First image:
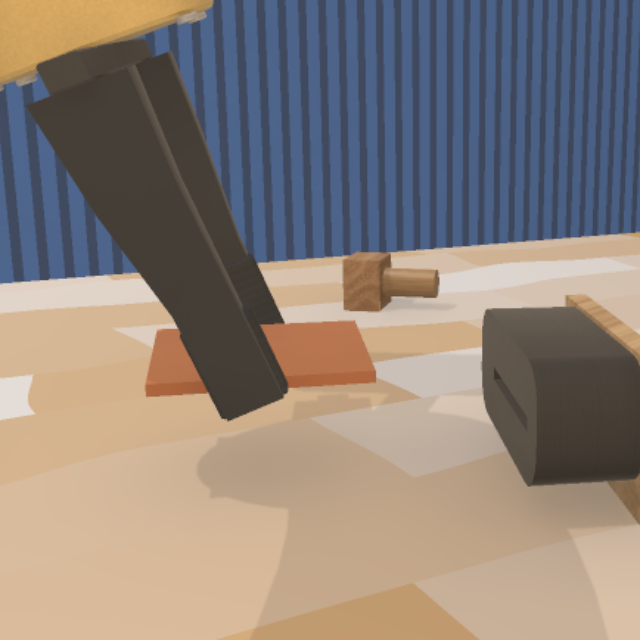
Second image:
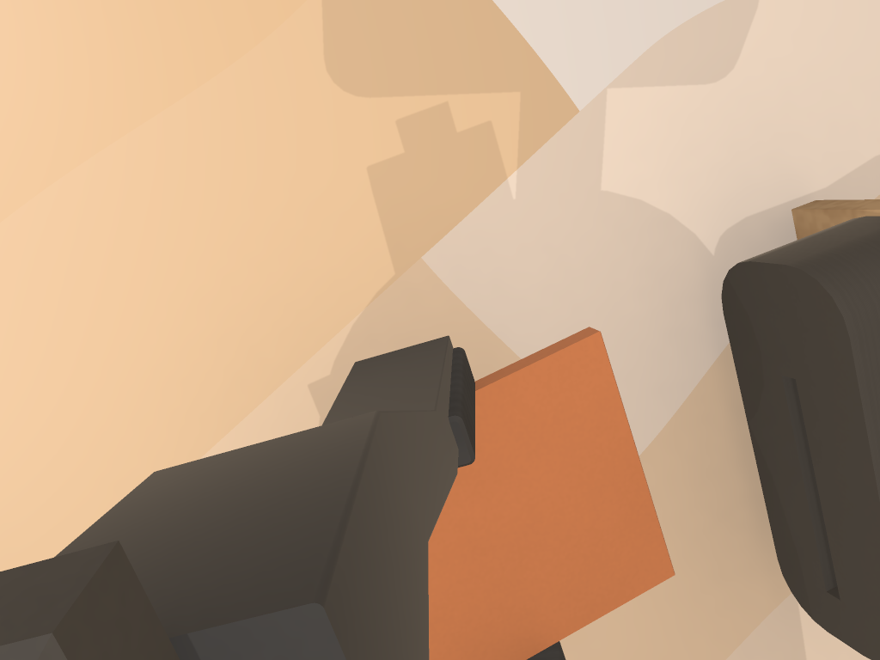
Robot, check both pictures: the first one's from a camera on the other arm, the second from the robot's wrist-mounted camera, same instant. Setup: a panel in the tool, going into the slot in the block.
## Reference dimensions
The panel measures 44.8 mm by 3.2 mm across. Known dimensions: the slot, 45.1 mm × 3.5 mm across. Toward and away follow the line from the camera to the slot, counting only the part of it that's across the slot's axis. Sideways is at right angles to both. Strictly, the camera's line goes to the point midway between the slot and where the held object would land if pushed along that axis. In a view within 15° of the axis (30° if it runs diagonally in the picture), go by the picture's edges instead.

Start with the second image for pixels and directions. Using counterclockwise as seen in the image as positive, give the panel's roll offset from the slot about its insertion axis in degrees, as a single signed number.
-4

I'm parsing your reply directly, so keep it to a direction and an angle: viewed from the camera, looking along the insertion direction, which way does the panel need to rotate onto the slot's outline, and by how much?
counterclockwise 4°

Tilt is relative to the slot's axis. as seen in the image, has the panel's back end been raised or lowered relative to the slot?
it's been lowered.

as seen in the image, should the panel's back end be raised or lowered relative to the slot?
it should be raised.

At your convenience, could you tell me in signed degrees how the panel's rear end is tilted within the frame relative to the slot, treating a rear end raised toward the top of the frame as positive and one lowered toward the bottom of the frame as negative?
-4°

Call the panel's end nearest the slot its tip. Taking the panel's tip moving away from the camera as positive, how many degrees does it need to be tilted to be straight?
2°

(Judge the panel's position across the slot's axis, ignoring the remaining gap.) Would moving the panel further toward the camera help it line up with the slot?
No

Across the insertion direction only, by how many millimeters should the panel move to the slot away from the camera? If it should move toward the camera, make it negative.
+19 mm

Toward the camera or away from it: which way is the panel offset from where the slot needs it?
Toward

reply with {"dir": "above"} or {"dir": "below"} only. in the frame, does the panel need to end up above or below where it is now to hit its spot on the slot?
{"dir": "below"}

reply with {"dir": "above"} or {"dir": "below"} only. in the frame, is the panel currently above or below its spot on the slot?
{"dir": "above"}
